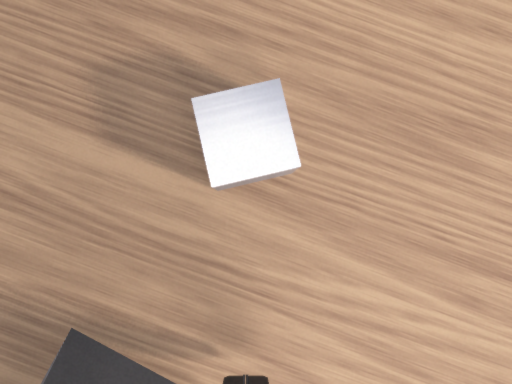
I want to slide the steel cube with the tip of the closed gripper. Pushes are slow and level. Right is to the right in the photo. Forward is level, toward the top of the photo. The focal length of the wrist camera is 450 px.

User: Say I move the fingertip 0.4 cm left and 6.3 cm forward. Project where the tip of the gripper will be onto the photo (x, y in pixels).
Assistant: (233, 172)

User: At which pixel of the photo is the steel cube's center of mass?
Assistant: (246, 139)

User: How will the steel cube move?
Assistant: It slides, and turns clockwise by about 15° (seen from above).

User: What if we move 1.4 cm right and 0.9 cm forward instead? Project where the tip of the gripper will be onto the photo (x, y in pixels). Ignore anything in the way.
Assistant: (291, 349)

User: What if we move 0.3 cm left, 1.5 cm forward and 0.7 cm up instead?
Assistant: (234, 336)

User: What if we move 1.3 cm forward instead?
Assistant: (245, 338)
